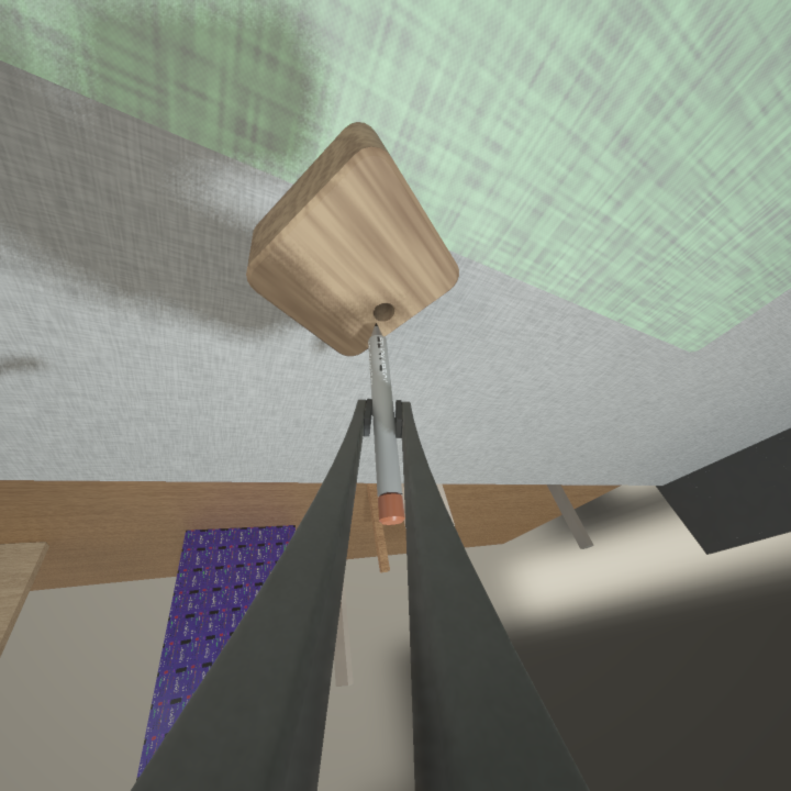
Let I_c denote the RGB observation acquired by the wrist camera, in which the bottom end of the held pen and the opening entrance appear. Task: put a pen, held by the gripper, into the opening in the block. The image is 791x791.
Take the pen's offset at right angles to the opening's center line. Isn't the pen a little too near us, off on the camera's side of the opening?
No
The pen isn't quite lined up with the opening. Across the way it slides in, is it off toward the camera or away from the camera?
away
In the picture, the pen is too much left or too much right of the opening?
Too much left
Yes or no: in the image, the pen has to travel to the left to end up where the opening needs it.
No
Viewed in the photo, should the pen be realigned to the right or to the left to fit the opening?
Right
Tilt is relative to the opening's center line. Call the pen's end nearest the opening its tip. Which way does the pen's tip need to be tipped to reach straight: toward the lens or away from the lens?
Away from the lens, by 5°.
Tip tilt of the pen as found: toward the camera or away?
As found, the tip is tilted 5° toward the camera.
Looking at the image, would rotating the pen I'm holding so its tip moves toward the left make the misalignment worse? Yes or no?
No
